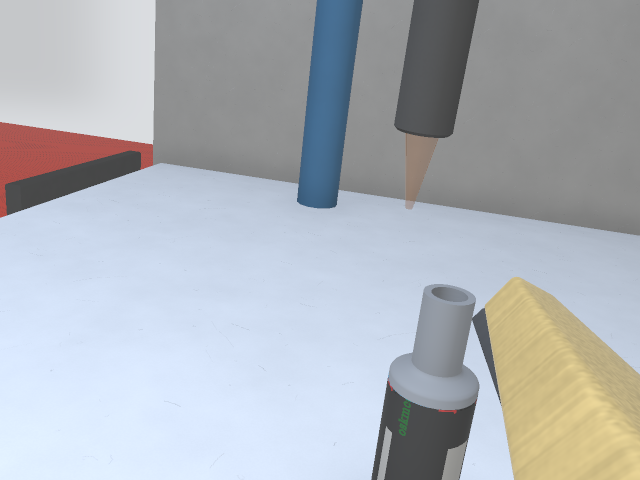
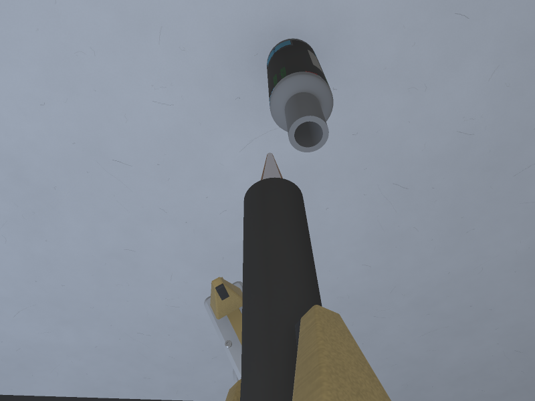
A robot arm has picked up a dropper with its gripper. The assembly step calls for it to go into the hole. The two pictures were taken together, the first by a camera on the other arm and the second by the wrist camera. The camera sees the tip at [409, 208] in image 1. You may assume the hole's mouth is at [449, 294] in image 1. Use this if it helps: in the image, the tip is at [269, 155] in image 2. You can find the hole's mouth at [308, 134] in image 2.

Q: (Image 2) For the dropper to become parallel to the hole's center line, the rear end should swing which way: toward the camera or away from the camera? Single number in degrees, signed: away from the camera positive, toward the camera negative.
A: -3
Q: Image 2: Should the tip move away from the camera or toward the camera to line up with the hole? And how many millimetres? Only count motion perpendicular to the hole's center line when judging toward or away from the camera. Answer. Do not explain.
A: 8.1 mm away
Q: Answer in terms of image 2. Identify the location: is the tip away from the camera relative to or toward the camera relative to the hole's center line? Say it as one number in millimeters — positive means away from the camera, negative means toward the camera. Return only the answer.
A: -8.1
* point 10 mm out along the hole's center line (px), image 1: [454, 266]
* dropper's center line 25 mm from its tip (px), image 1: [422, 133]
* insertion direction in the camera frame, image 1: [-0.11, 0.95, 0.31]
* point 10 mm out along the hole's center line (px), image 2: [311, 145]
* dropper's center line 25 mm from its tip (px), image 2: [273, 198]
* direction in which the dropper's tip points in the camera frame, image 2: [-0.04, -0.64, 0.77]
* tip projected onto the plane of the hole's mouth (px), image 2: [268, 123]
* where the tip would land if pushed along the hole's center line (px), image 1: [397, 281]
